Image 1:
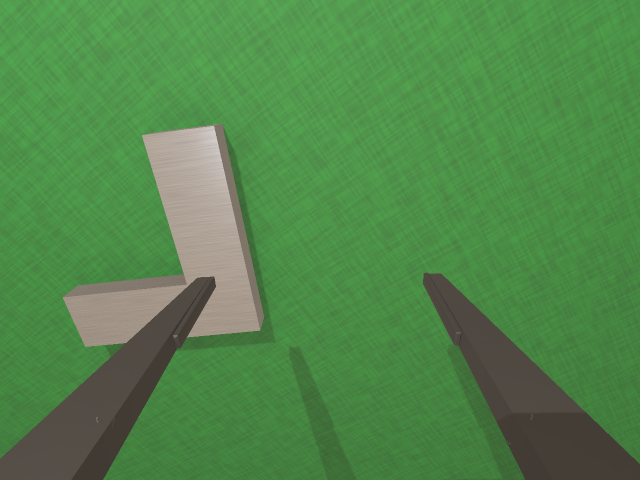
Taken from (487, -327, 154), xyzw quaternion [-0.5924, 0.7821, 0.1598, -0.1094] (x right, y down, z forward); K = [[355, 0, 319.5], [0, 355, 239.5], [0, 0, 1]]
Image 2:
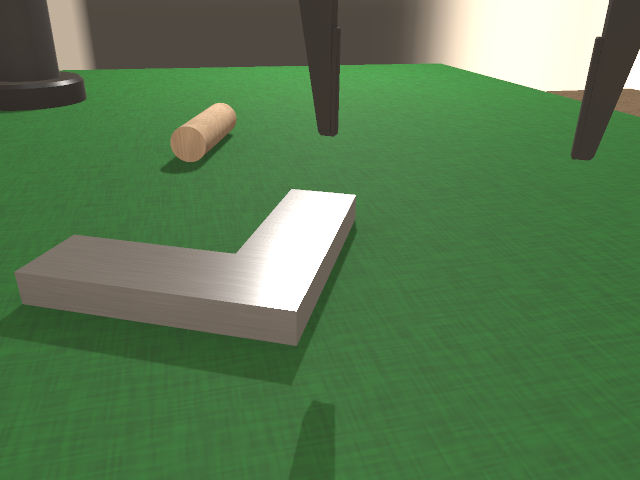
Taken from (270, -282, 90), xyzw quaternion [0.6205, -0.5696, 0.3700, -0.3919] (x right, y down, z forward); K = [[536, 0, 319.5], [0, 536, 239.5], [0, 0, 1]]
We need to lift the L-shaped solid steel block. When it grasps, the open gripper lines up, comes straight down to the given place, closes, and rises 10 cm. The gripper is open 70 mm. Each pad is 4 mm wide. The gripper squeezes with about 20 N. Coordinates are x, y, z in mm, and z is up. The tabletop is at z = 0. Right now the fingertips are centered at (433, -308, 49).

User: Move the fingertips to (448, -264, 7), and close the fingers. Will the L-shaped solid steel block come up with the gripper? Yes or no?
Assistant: Yes

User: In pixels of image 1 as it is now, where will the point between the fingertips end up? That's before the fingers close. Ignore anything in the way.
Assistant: (215, 228)

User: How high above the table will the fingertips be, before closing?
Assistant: 7 mm
